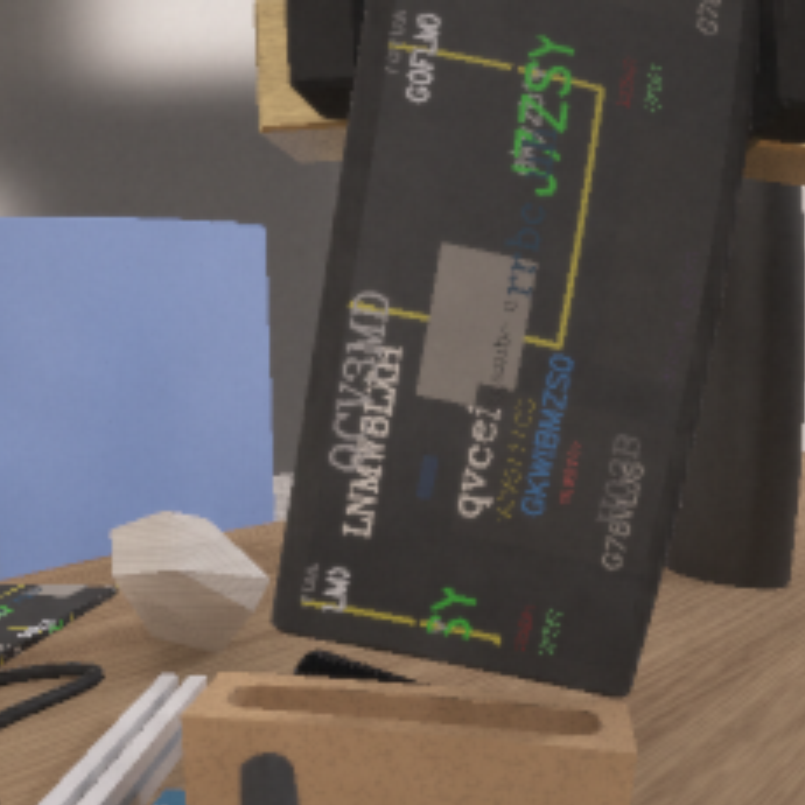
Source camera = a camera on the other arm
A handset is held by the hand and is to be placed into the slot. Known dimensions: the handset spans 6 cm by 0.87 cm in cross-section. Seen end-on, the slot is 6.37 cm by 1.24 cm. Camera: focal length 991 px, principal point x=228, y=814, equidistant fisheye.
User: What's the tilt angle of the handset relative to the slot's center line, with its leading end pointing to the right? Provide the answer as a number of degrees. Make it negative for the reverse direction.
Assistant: -10

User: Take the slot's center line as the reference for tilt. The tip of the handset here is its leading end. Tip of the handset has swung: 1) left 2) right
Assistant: 1

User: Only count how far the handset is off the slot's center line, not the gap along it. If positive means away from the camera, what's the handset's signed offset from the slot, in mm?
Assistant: -3 mm

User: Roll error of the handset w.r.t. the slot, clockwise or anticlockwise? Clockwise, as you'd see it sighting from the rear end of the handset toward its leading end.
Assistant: anticlockwise

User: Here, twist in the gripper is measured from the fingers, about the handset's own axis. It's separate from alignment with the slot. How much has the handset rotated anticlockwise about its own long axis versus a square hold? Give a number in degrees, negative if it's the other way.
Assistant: 10

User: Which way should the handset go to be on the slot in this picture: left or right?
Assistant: left
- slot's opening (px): x=412, y=706
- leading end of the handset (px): x=453, y=659

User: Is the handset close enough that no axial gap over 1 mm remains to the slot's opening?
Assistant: no
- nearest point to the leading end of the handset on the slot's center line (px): x=414, y=651
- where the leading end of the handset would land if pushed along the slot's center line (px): x=450, y=716
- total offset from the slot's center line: 7 mm
